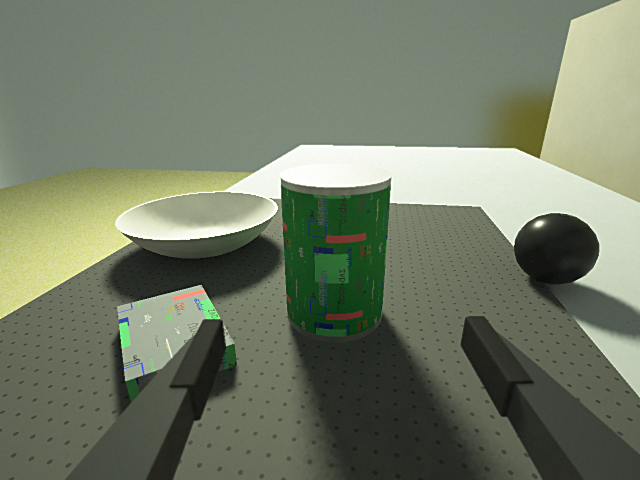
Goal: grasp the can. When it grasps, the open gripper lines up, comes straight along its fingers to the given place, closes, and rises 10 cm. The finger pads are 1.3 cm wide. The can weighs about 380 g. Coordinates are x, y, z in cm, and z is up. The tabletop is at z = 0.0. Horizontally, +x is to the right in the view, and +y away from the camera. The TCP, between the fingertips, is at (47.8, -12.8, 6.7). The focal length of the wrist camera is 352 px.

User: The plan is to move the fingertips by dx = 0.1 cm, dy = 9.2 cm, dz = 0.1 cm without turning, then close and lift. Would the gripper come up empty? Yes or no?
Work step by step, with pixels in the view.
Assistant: Open fingertips: (260, 244) and (411, 243)
Their height above the table: 6.8 cm
Way in: clear.
The fingers overlap it by 1.4 cm from their tips.
They meet a corner or a slope.
That's too steep for friction to hold.
Answer: Yes
